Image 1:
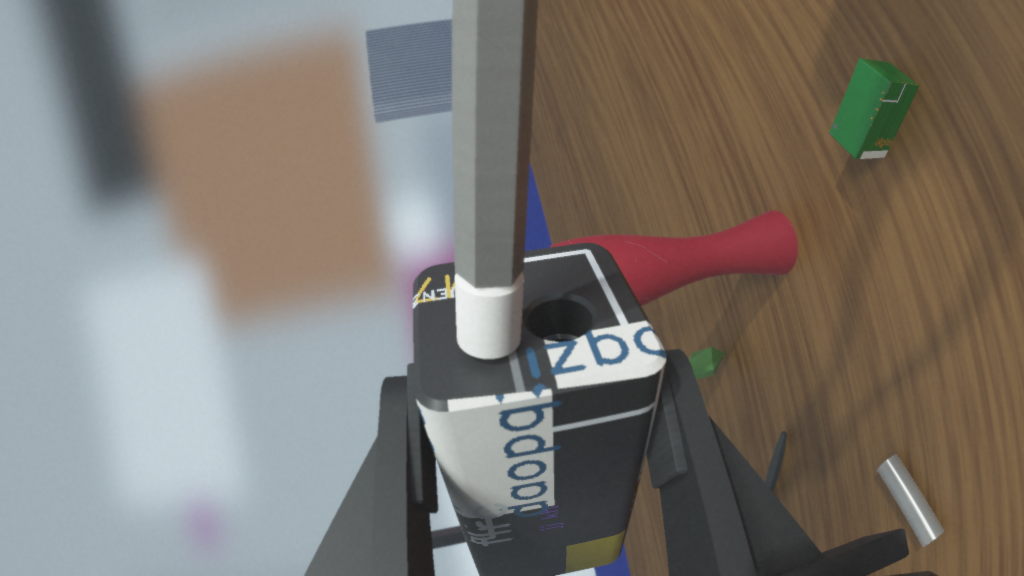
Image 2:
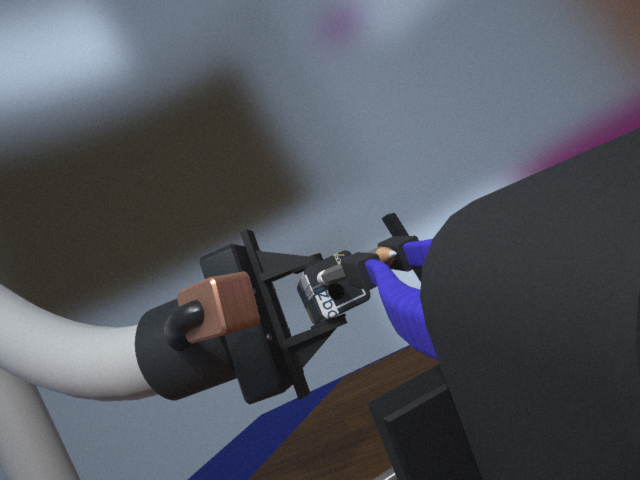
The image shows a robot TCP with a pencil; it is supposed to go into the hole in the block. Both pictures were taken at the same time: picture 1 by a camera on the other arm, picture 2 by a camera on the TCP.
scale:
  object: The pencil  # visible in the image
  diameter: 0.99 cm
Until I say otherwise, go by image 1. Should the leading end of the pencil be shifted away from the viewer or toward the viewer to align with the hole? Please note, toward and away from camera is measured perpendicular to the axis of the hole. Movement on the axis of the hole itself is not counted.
away

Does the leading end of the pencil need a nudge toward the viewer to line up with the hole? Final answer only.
no

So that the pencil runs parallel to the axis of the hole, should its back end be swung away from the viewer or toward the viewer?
toward

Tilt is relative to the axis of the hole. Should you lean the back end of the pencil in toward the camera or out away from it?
toward

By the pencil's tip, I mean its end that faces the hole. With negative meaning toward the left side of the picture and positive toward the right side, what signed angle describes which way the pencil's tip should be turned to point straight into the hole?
+6°

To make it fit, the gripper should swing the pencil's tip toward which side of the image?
Right

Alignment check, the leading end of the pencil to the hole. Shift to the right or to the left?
right

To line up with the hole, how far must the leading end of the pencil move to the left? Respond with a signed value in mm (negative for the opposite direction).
-11.9
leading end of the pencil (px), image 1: (488, 342)
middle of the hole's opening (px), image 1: (560, 315)
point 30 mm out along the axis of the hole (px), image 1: (555, 145)
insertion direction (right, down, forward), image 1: [0.07, 0.79, 0.60]
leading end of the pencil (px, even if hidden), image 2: (323, 278)
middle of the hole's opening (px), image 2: (336, 291)
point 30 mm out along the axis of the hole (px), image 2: (344, 285)
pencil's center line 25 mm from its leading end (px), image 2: (331, 275)
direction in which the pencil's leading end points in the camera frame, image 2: [-0.20, 0.16, 0.97]
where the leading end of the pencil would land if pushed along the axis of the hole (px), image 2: (323, 278)
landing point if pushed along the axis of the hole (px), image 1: (489, 345)
